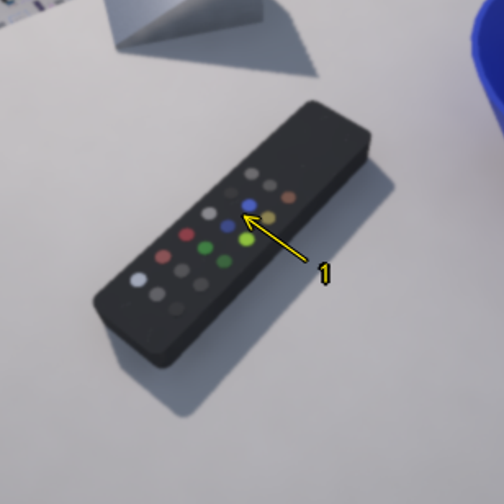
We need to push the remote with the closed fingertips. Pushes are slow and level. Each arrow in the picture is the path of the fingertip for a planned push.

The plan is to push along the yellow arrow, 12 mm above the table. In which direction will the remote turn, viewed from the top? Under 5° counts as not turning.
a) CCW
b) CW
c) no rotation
c
